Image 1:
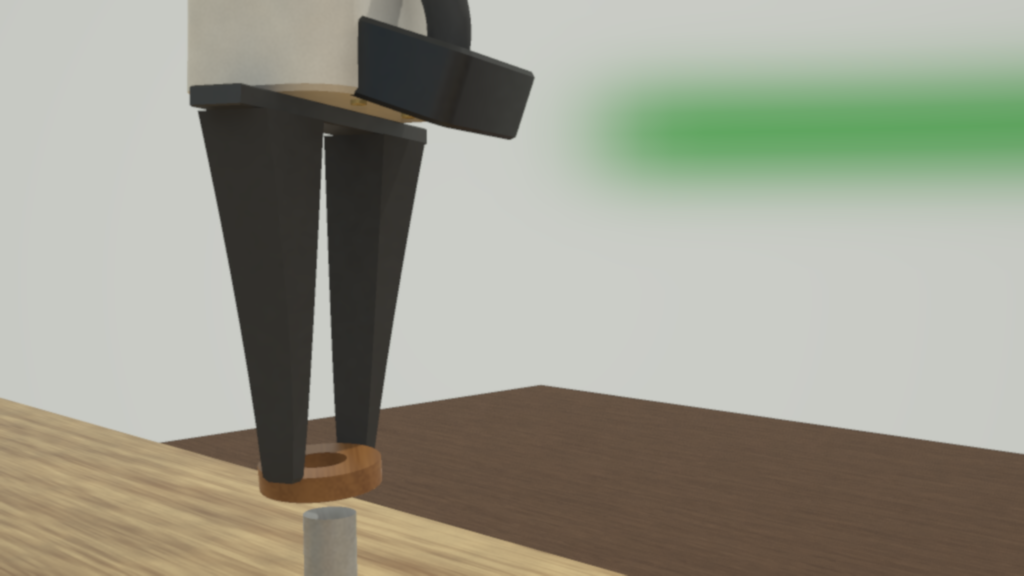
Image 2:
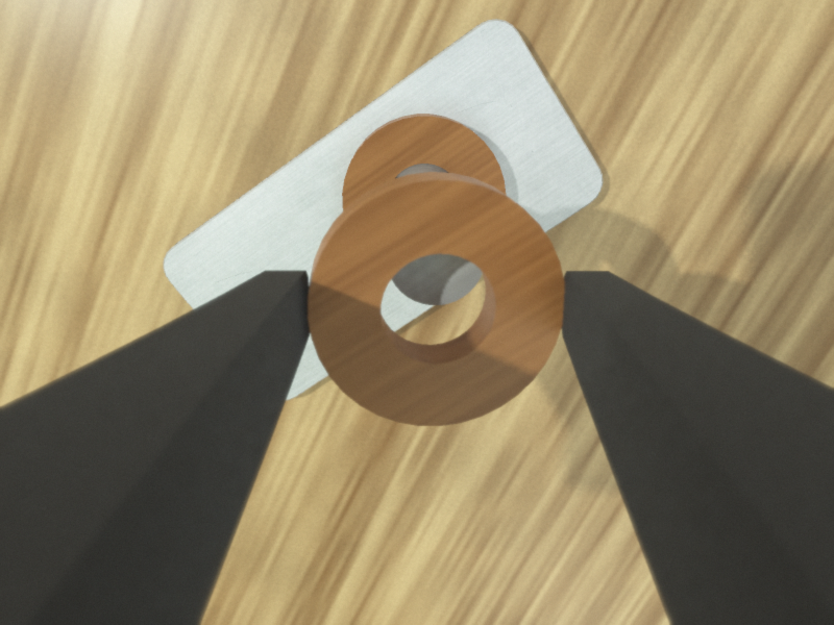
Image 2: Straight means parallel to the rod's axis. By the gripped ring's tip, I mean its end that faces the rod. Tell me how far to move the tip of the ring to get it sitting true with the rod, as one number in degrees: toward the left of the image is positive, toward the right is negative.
-5°
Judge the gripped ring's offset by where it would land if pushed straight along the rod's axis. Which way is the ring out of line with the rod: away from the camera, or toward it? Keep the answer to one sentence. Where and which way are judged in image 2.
It is out of line away from the camera.
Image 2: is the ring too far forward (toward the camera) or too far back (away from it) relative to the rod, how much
too far back, 3.3 mm
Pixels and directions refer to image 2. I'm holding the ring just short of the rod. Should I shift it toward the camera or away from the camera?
I should shift it toward the camera.
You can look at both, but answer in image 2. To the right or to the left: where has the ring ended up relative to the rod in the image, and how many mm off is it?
To the left, 1.7 mm
